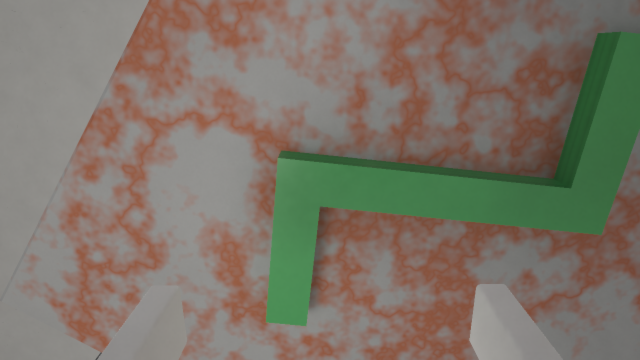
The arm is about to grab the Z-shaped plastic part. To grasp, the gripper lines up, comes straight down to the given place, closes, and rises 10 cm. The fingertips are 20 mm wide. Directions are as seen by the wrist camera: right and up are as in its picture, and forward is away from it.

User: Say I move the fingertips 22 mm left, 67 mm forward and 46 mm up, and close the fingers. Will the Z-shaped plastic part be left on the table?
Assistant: Yes.

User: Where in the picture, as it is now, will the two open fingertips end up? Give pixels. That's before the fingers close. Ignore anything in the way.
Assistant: [187, 166] and [367, 164]

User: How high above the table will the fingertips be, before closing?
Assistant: 6 mm

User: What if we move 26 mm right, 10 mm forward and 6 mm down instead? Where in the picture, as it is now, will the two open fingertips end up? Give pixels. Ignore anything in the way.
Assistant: [275, 320] and [540, 319]
